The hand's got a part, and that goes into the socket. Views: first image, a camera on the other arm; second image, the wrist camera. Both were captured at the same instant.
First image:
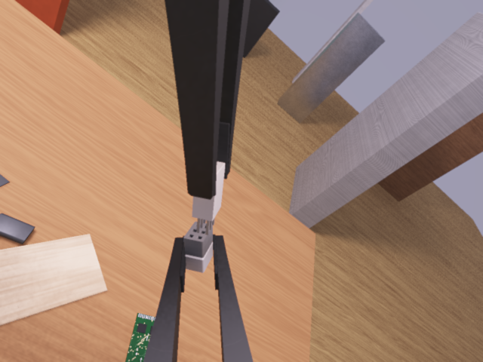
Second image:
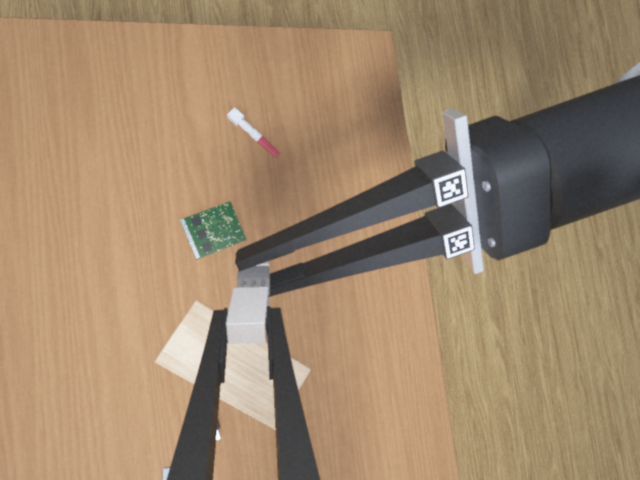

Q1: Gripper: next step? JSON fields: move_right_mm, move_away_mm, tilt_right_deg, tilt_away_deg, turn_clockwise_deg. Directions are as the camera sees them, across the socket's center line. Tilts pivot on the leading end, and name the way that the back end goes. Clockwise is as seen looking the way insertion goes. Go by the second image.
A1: {"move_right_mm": 0.0, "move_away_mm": 4.2, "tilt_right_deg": 4, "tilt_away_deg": 3, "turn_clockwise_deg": 3}
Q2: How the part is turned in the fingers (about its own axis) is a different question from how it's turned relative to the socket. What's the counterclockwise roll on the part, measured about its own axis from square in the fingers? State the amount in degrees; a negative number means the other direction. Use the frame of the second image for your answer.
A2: 3
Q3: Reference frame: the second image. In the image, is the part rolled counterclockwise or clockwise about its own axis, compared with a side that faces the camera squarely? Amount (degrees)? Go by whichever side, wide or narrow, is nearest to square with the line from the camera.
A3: 10 degrees counterclockwise
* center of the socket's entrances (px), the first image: (198,231)
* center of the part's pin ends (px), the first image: (205,228)
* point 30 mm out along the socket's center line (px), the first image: (197,184)
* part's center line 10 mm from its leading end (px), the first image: (206,212)
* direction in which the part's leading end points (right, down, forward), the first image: [-0.12, 0.90, 0.41]
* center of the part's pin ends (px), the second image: (253,284)
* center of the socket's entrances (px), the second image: (253,287)
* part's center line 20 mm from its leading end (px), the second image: (249,308)
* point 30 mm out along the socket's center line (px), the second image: (252,327)
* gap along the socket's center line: 3.1 mm
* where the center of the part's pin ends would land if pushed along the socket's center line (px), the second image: (253,280)
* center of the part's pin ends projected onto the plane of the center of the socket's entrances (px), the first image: (205,232)
